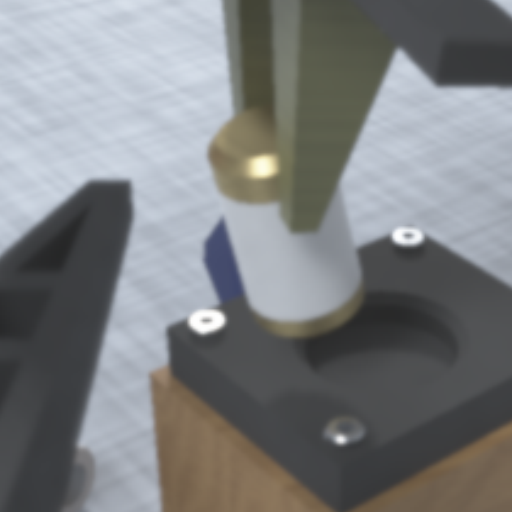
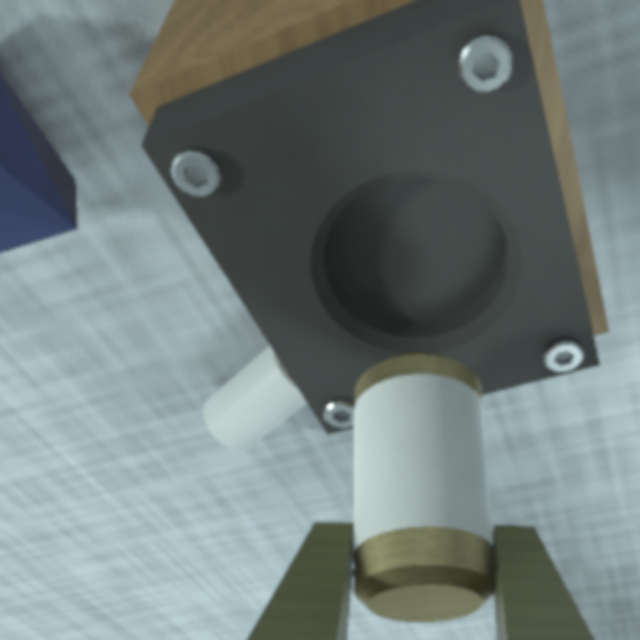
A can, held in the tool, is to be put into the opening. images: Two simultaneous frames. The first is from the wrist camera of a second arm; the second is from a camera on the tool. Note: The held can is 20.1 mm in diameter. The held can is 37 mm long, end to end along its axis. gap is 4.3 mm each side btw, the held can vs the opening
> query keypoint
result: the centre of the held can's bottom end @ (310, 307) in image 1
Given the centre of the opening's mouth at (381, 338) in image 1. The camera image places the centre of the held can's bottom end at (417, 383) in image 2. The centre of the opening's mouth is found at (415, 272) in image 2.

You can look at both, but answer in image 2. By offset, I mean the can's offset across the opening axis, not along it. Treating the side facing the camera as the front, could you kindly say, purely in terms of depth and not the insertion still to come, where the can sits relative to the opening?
Behind it
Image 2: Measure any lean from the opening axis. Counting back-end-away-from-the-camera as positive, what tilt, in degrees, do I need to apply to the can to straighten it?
-12 degrees
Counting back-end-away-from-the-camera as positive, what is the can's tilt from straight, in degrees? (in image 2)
12 degrees
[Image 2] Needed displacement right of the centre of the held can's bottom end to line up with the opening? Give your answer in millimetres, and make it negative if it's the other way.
0
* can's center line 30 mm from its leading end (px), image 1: (274, 168)
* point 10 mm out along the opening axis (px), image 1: (382, 293)
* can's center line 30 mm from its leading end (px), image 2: (423, 555)
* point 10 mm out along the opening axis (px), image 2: (416, 313)
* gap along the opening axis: 10 mm
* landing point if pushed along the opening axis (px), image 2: (417, 342)
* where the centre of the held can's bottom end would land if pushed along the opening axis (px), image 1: (311, 353)
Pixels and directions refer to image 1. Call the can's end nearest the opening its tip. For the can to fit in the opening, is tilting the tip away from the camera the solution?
No
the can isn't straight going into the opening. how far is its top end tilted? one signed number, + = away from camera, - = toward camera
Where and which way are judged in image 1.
-5°
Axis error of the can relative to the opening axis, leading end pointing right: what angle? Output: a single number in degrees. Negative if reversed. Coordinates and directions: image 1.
+11
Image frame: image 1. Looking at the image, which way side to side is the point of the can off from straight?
Right
